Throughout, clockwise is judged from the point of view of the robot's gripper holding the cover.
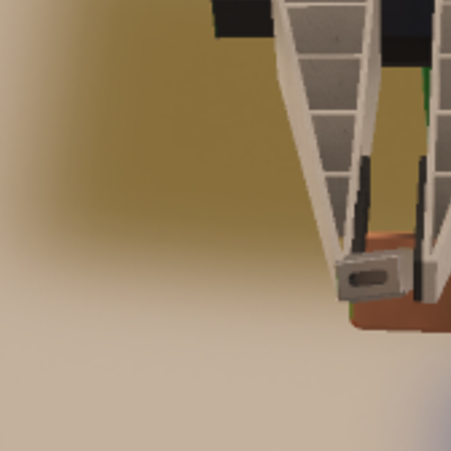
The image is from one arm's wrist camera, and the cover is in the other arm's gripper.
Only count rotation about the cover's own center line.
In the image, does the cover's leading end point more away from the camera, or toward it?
toward
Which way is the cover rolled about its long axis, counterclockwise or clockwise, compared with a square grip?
clockwise
